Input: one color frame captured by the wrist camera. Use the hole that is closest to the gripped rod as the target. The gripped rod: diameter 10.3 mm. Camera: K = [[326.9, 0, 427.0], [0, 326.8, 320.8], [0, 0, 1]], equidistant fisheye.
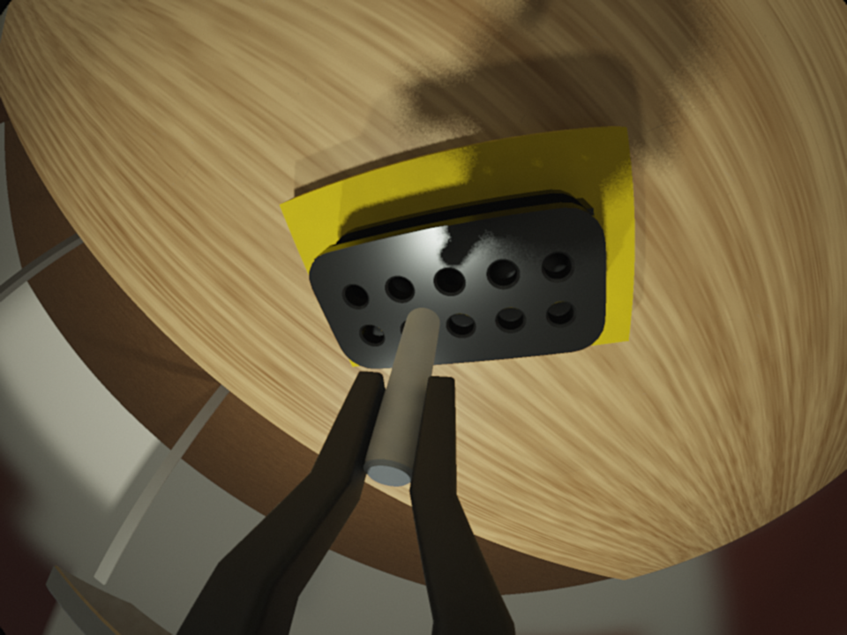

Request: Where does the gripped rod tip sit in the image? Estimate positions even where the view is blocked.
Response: (423, 320)

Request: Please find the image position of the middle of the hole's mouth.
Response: (449, 282)

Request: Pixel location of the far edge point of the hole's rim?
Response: (445, 293)

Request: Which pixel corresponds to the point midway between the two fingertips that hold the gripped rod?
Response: (406, 390)

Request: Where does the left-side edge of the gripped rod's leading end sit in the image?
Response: (410, 316)

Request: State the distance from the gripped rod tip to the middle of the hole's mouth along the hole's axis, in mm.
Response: 29.5

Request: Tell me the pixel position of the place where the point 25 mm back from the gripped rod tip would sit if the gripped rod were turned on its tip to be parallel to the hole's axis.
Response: (403, 375)

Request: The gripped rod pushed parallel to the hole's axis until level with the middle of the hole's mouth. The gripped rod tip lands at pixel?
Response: (439, 277)

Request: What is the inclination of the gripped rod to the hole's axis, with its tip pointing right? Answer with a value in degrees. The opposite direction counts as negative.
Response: -4

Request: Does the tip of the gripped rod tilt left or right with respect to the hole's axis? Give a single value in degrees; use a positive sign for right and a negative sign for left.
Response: -4

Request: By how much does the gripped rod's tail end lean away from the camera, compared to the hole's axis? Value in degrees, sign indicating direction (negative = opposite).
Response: -1

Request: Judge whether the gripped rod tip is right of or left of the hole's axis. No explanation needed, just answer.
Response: Left
